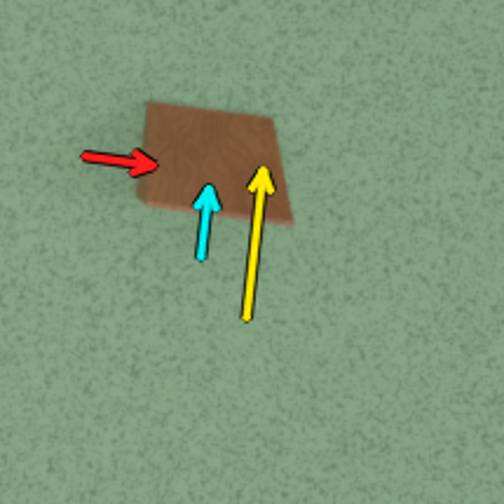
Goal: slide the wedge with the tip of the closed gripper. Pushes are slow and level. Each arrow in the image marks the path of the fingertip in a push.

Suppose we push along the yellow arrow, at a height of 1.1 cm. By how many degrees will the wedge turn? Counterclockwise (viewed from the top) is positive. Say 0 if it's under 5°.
24
